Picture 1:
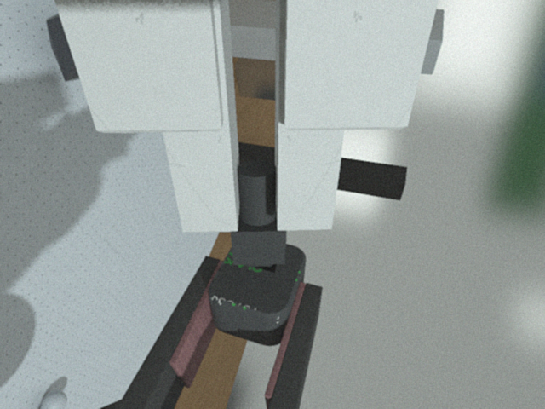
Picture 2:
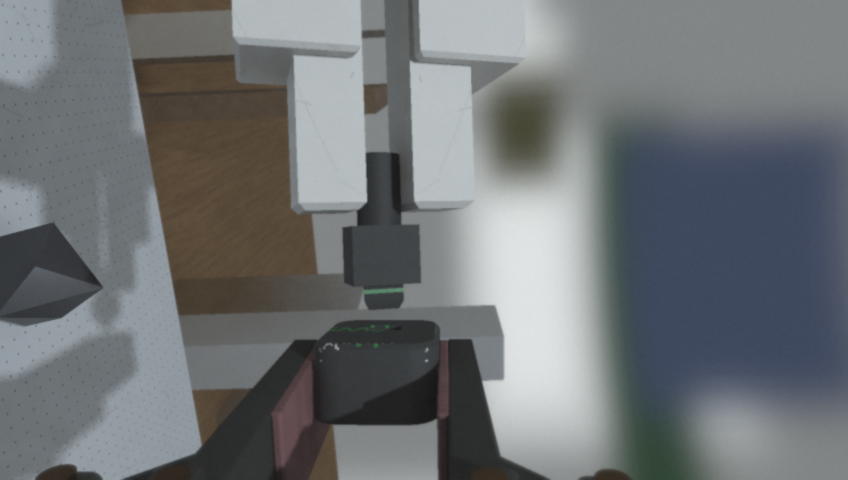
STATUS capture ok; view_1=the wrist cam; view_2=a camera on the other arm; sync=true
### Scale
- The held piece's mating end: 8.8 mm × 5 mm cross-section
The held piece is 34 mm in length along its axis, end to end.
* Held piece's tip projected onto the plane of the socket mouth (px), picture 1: (259, 272)
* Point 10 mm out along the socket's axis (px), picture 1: (264, 241)
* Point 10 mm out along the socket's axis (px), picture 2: (384, 284)
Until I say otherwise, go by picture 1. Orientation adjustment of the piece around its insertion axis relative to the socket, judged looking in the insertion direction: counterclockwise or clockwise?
clockwise
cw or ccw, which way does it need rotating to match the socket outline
cw
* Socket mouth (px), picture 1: (264, 263)
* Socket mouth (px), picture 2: (384, 327)
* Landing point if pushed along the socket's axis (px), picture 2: (382, 331)
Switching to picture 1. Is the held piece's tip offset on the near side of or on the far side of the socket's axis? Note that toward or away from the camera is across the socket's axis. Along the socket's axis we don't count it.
Near side
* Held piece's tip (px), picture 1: (259, 261)
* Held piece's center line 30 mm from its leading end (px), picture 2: (377, 173)
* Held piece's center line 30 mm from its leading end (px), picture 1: (257, 182)
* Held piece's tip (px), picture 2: (382, 308)
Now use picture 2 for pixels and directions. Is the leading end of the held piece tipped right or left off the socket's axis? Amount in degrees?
Right, 1.2°
